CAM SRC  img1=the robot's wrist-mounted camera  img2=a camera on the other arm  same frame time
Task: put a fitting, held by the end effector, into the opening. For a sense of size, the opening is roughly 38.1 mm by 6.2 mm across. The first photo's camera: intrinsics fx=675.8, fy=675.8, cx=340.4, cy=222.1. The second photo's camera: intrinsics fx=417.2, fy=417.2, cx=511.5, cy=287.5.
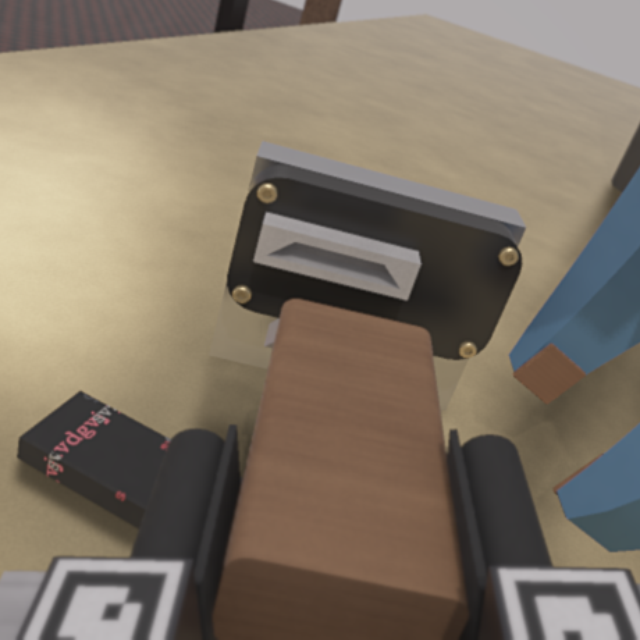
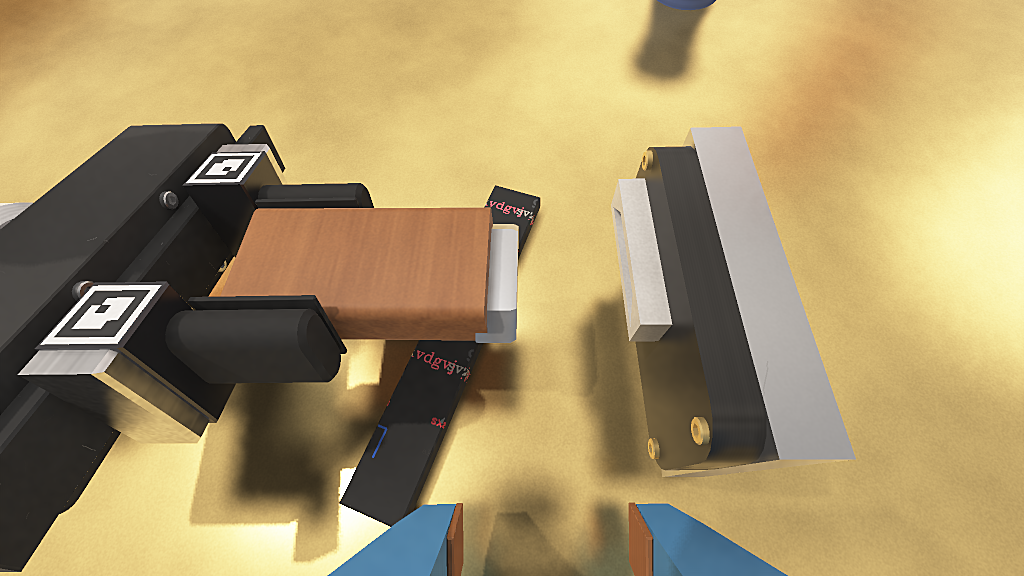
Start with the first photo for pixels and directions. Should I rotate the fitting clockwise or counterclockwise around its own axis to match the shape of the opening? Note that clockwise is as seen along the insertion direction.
clockwise
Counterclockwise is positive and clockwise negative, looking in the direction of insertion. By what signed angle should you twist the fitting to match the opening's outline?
-2°
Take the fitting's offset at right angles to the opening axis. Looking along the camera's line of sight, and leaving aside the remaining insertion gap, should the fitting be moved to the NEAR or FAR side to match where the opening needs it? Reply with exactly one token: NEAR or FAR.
NEAR
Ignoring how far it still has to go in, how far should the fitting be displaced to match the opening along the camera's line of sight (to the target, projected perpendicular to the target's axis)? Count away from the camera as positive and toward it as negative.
-1.6 mm
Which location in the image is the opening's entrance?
[337, 262]
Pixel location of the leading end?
[351, 328]
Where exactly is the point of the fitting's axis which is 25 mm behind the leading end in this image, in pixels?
[347, 398]
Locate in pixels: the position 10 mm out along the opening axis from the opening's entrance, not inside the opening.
[336, 281]
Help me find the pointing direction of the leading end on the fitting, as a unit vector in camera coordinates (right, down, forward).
[0.04, -0.42, 0.91]
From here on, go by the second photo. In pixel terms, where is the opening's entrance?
[623, 257]
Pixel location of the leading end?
[517, 273]
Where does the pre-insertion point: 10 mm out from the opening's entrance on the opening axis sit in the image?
[586, 257]
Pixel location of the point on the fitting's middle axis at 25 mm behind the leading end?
[424, 273]
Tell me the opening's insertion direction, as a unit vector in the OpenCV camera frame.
[1.00, -0.02, -0.03]
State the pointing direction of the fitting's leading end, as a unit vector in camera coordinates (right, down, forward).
[1.00, 0.00, -0.04]
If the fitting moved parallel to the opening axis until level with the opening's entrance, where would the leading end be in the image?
[625, 271]
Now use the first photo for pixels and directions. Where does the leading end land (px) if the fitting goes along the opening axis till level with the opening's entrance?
[351, 268]
